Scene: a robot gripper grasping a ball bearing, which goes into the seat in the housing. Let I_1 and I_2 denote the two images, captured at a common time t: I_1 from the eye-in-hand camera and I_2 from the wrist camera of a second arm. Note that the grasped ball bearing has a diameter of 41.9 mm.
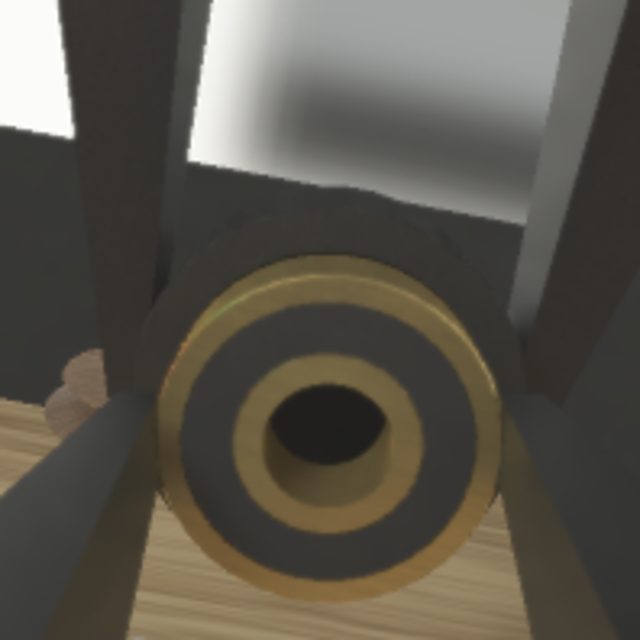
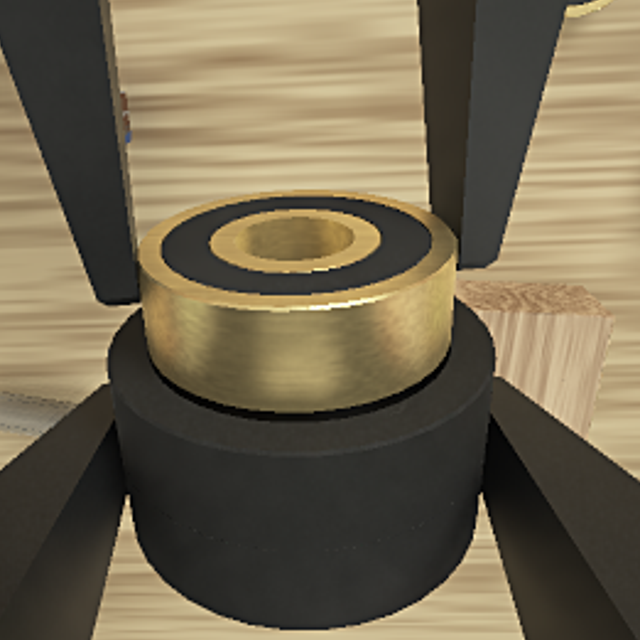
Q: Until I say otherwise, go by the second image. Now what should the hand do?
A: It's lined up and straight, so slide it straight in.
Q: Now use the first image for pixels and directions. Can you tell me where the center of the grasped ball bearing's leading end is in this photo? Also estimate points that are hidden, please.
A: (327, 409)
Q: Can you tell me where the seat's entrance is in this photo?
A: (327, 405)
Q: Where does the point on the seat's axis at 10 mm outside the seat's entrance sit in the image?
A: (327, 432)
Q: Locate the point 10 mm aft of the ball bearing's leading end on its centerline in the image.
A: (327, 436)
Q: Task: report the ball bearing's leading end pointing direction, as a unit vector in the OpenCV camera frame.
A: [0.03, -0.23, 0.97]
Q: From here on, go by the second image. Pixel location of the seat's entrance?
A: (297, 334)
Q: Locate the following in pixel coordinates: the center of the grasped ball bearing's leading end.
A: (297, 326)
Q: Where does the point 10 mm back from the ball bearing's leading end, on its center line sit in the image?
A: (295, 260)
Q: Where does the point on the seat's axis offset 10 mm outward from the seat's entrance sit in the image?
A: (296, 269)
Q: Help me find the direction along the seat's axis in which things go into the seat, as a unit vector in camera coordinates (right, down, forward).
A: [0.05, 0.89, 0.46]
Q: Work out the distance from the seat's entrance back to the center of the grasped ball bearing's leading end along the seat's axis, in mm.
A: 1 mm
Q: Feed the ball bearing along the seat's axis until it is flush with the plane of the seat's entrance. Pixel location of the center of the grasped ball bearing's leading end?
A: (297, 334)
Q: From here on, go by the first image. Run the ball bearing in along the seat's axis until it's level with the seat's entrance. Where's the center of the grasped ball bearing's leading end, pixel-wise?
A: (327, 406)
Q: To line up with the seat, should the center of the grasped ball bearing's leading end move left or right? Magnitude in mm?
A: 0 mm
